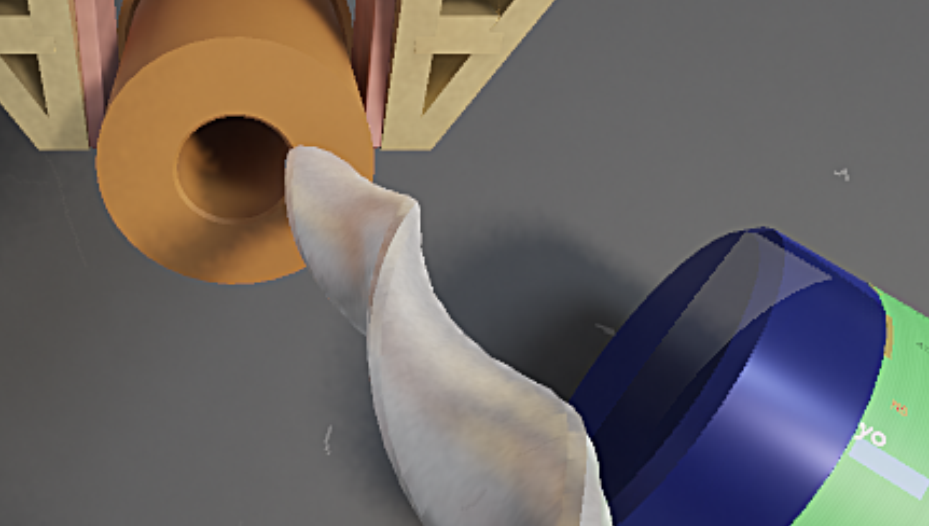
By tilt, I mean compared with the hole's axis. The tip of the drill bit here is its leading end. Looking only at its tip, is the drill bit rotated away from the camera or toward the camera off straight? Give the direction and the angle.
Away from the camera, 3°
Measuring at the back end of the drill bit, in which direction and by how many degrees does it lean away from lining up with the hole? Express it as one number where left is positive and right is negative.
-9°
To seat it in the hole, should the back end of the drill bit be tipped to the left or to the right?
left
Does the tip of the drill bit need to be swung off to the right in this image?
Yes.
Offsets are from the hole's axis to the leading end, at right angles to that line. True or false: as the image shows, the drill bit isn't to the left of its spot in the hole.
True
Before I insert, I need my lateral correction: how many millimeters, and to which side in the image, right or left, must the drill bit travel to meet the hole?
7.3 mm, left
